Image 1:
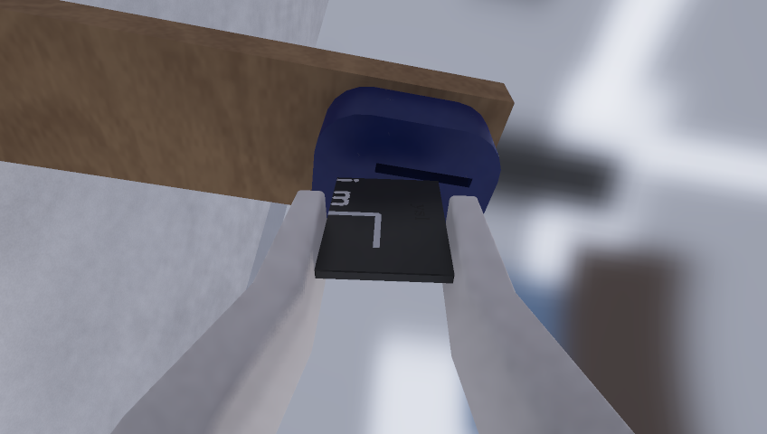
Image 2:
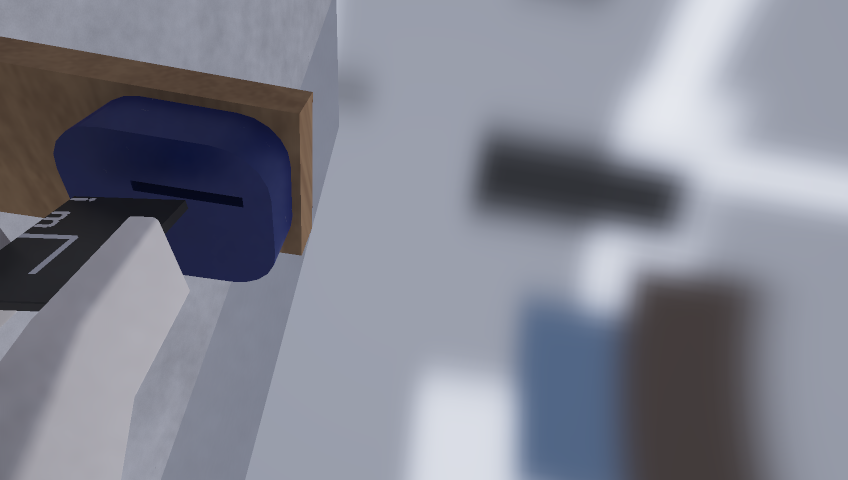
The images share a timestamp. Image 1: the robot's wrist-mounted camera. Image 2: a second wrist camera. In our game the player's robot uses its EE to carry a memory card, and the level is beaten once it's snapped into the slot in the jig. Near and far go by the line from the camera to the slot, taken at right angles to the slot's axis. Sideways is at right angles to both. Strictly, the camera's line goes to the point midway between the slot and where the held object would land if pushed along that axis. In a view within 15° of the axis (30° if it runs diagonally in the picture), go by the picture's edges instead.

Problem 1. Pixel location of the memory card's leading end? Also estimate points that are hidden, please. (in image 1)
(387, 182)

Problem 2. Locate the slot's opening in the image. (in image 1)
(423, 175)

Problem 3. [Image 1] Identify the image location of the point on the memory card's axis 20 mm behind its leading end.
(385, 234)

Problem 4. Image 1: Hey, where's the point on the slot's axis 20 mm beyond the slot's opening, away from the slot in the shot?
(428, 228)

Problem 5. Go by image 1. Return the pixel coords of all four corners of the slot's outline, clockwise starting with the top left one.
(376, 163), (472, 178), (469, 187), (374, 172)

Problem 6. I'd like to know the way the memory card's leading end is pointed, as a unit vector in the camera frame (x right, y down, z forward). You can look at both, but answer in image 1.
[0.03, -0.58, 0.81]

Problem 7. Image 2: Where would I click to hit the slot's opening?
(187, 194)

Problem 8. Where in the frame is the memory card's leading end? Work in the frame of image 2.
(132, 201)

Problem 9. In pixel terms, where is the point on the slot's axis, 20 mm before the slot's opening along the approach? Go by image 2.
(140, 252)

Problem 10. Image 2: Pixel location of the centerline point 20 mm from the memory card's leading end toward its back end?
(67, 259)

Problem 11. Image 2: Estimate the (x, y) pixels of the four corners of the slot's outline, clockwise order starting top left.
(129, 180), (242, 197), (243, 207), (133, 190)

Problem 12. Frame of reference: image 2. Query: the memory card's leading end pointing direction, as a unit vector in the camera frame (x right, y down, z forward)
[0.03, -0.58, 0.81]

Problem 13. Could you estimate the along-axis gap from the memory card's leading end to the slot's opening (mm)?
6

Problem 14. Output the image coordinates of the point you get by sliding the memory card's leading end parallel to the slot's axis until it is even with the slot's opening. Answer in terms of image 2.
(146, 187)

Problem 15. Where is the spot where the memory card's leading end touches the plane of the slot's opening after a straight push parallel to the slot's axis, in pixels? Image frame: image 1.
(388, 169)

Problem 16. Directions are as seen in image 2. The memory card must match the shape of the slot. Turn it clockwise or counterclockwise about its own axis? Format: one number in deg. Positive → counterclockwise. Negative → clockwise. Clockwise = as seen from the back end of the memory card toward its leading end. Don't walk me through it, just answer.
-8

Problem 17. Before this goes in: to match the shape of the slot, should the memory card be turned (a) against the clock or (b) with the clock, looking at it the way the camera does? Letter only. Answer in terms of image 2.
b

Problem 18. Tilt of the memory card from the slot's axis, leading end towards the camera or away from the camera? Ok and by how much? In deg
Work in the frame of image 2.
3° away

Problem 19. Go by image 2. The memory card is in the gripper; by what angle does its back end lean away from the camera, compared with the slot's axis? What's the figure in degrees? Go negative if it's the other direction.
-3

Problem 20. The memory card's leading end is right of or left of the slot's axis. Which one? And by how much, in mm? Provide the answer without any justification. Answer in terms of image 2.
7 mm left

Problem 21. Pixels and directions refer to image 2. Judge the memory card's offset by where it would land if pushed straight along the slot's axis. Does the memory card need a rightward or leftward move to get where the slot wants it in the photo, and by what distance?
Rightward, 7 mm

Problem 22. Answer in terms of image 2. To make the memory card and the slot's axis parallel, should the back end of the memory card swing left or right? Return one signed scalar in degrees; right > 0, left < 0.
3

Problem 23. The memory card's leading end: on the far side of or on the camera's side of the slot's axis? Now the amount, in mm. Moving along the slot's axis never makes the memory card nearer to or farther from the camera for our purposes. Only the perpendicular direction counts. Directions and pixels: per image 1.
2 mm to the camera's side

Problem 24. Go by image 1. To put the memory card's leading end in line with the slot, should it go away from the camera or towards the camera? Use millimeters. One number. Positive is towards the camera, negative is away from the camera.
-2

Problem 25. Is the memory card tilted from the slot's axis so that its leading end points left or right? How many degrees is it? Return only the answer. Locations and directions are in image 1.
1° left

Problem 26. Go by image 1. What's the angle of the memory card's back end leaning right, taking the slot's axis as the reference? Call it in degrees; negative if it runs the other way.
1

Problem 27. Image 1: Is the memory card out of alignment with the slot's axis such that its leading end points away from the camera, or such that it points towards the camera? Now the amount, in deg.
4° away

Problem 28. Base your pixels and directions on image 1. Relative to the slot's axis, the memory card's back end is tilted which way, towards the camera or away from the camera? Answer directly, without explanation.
Towards
